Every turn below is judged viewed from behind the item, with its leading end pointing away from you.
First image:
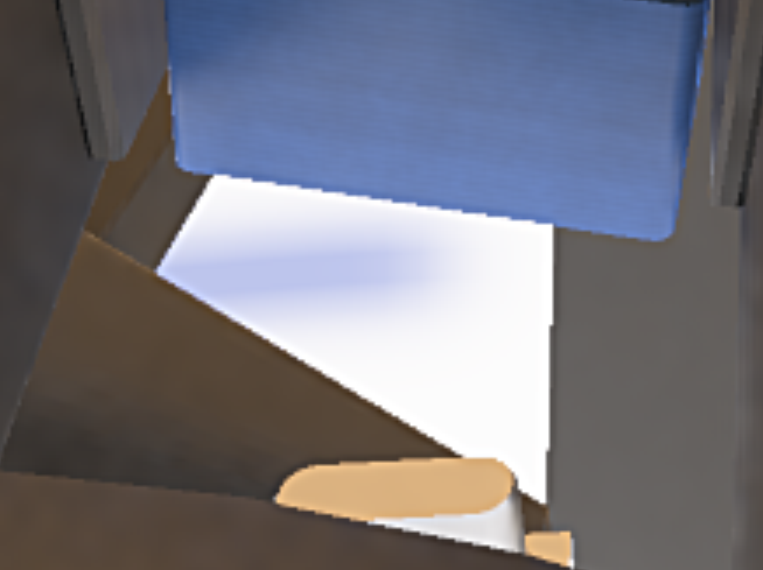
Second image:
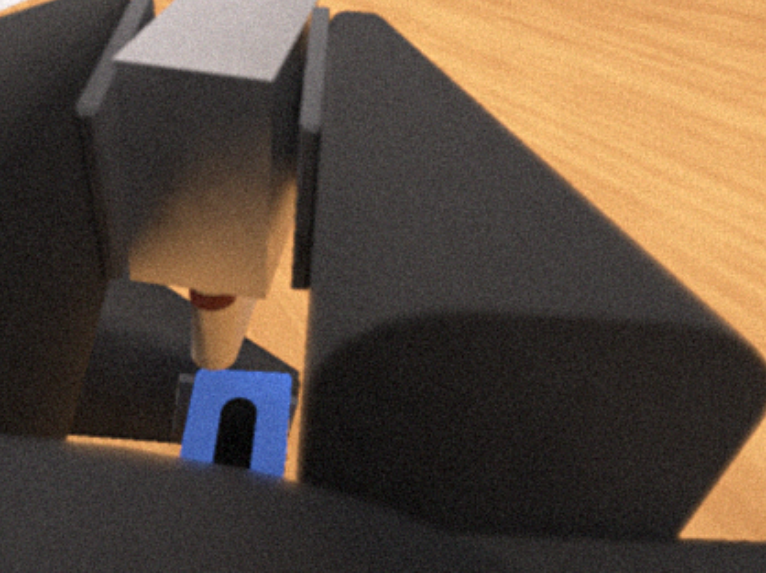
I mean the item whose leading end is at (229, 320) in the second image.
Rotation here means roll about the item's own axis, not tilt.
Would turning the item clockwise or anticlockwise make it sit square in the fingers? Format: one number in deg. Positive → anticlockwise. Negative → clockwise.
8
